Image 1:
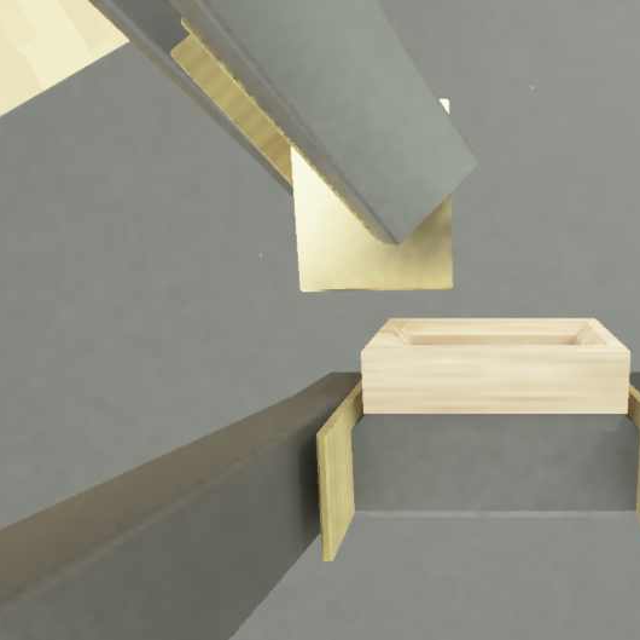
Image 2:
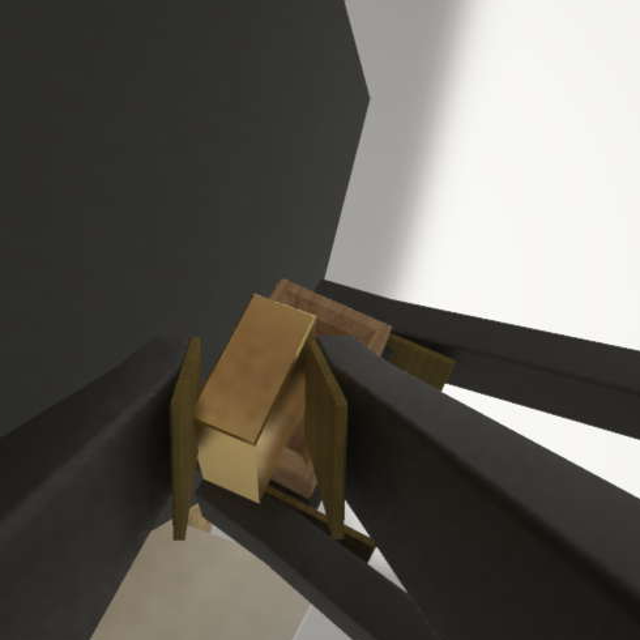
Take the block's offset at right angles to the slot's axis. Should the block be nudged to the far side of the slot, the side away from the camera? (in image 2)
Yes
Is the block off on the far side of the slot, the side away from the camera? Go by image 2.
No
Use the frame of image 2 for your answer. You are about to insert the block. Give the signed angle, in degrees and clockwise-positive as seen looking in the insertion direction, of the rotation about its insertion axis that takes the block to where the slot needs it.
+4°
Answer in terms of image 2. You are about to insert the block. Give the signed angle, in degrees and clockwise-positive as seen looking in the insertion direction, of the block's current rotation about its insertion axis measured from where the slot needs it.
-4°
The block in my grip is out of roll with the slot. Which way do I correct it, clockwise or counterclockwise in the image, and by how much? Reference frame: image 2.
Clockwise, by 4°.
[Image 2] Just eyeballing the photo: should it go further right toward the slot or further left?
It should go further right.
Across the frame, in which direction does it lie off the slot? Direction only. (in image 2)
left
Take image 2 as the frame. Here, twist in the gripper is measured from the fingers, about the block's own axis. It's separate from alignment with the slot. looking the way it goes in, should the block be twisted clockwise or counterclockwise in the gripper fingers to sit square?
counterclockwise
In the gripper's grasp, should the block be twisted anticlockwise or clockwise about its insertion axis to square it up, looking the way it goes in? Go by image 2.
Anticlockwise
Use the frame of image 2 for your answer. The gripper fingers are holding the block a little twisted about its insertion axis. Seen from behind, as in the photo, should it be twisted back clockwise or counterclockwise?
Counterclockwise
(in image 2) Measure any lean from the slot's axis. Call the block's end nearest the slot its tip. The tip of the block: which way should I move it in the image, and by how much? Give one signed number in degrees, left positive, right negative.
2°
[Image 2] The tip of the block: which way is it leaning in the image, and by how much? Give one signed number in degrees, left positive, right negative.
-2°
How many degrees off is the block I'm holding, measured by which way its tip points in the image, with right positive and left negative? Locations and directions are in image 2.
2°
